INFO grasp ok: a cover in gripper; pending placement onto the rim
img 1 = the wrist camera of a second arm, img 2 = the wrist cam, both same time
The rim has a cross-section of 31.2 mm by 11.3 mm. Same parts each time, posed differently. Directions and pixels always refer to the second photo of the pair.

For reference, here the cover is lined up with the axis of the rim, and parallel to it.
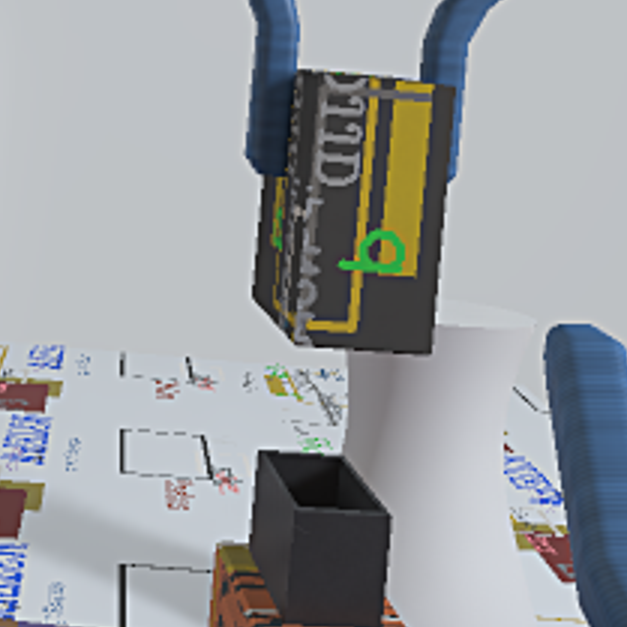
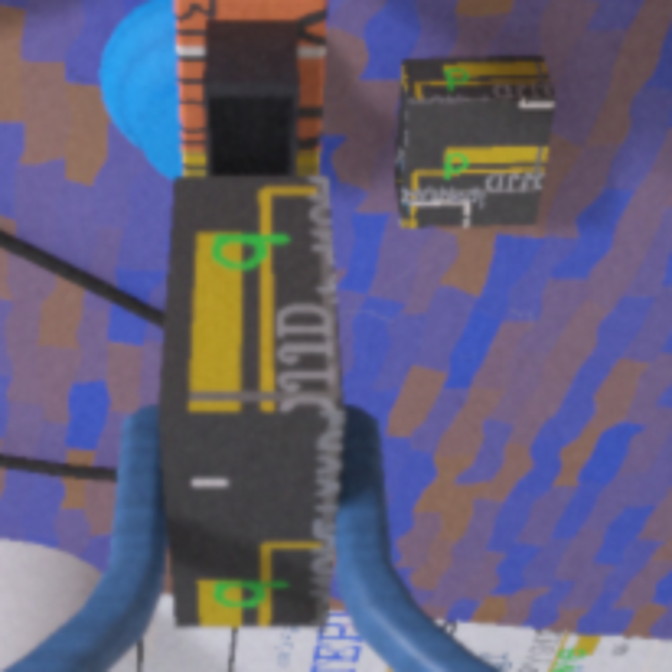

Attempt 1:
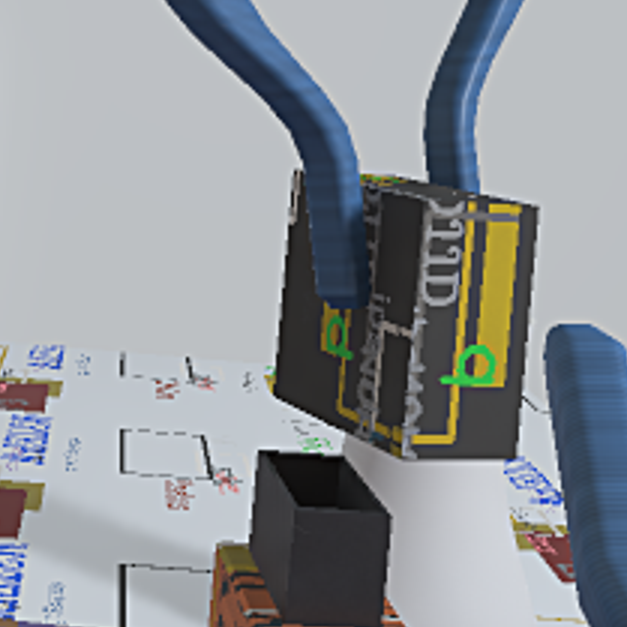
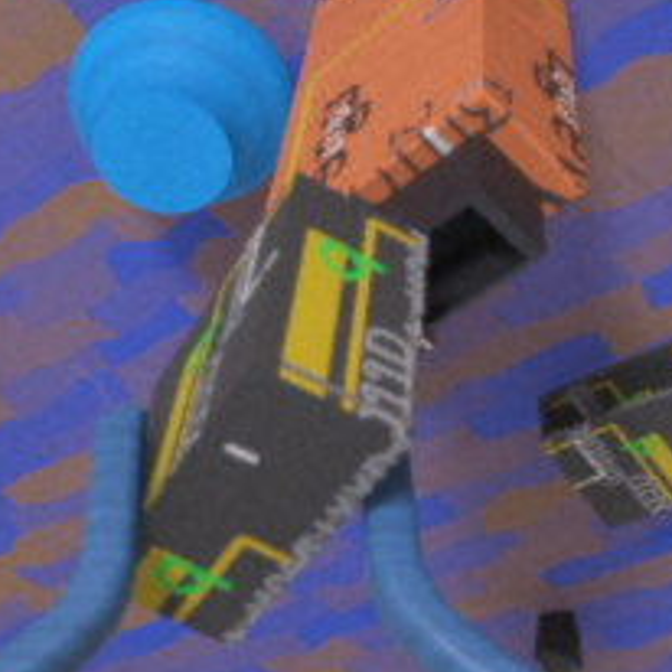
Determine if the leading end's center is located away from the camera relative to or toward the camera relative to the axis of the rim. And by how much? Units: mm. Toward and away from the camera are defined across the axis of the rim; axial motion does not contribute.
away, 1 mm
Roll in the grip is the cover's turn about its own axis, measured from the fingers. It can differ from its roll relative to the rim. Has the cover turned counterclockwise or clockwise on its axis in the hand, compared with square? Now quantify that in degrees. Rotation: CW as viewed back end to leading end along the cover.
clockwise, 26.9 degrees
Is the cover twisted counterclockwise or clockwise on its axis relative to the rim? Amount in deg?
counterclockwise, 16.7 degrees

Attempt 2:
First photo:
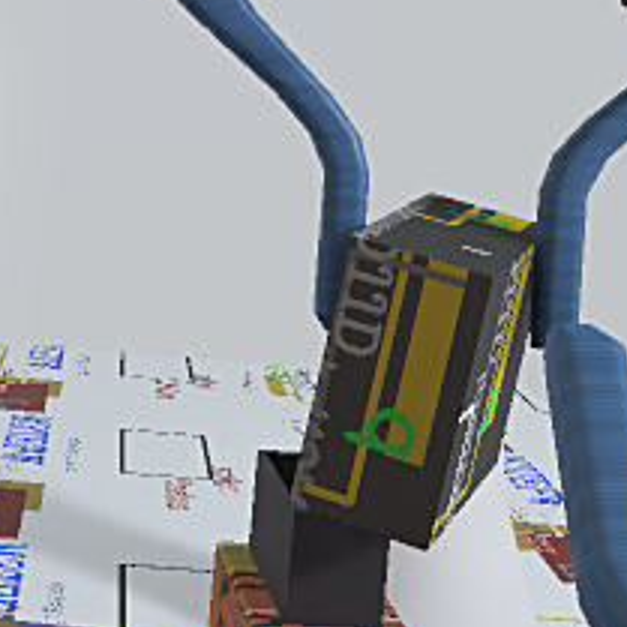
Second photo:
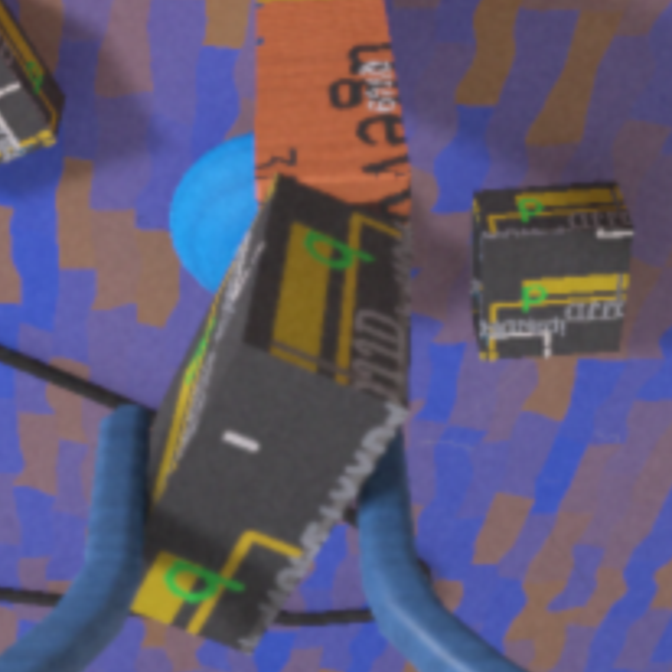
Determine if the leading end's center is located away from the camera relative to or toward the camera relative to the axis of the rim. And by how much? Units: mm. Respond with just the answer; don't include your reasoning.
toward, 11 mm
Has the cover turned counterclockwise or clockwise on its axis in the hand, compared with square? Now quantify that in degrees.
clockwise, 22.8 degrees
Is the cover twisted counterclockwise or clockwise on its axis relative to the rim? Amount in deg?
clockwise, 25.9 degrees

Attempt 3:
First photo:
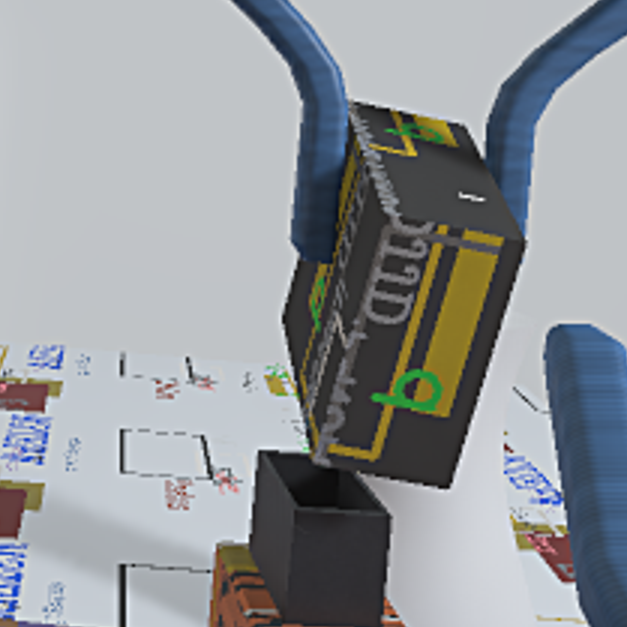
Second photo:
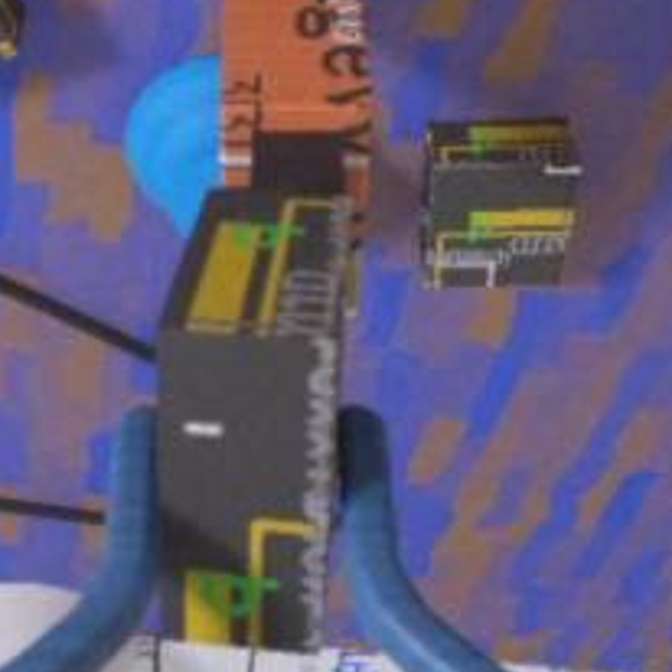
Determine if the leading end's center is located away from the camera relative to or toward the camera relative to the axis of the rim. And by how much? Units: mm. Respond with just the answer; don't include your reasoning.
toward, 5 mm
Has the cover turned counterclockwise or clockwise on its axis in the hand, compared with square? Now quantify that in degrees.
clockwise, 1.1 degrees
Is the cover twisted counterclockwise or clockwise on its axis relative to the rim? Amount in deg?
0.0 degrees

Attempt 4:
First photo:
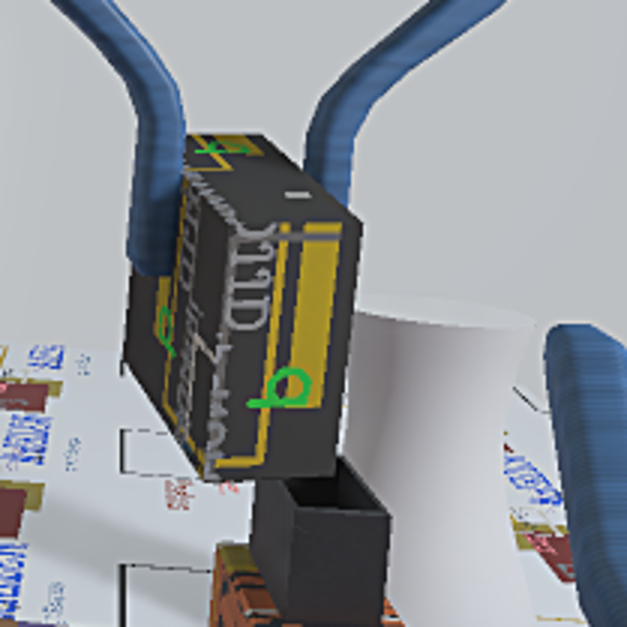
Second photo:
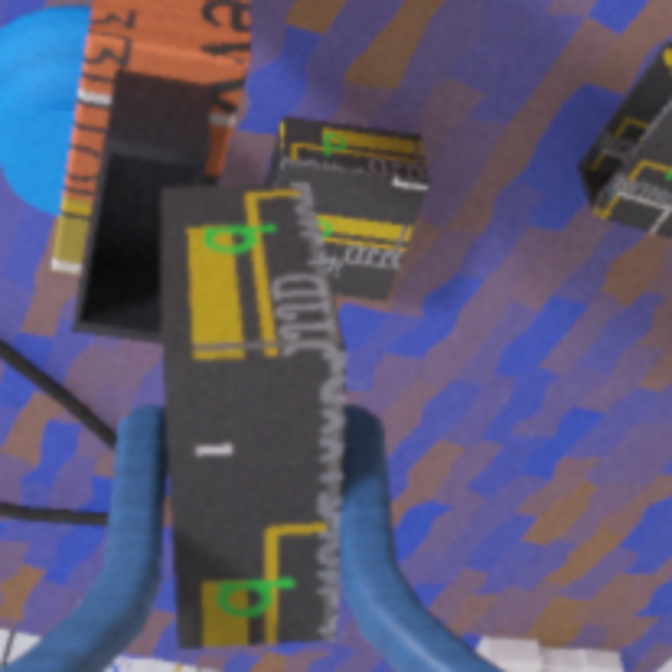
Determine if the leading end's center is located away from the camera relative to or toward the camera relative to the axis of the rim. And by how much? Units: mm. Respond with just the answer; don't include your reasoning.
away, 4 mm
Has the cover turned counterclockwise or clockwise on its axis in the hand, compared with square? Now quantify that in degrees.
counterclockwise, 0.4 degrees
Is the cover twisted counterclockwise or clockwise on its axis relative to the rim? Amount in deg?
counterclockwise, 12.1 degrees

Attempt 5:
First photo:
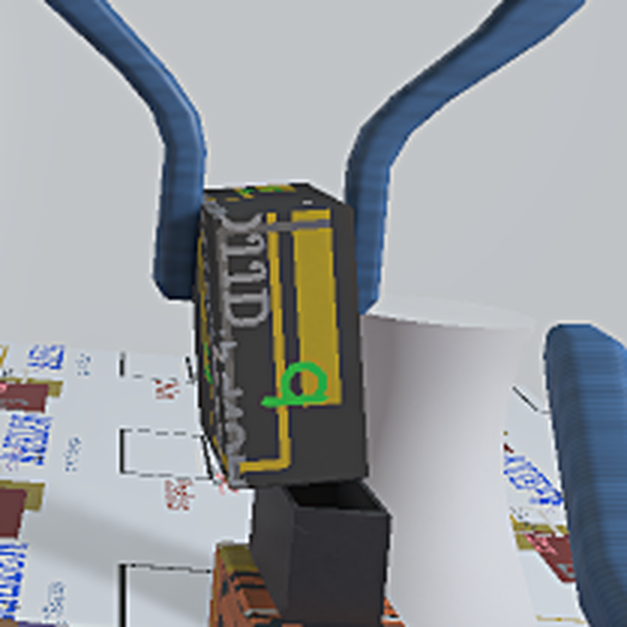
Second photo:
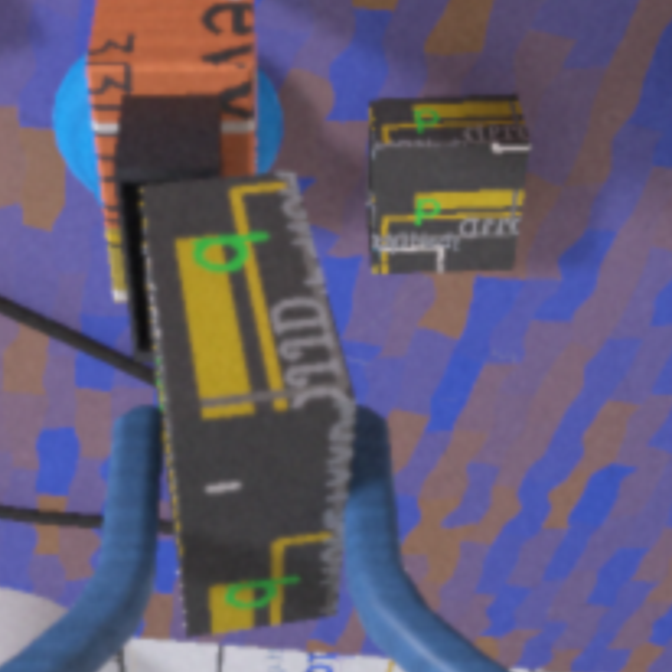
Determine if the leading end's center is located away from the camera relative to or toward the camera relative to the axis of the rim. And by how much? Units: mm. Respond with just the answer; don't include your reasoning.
0 mm
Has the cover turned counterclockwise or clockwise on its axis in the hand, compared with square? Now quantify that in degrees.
0.0 degrees
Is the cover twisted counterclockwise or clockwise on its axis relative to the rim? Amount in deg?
clockwise, 0.7 degrees
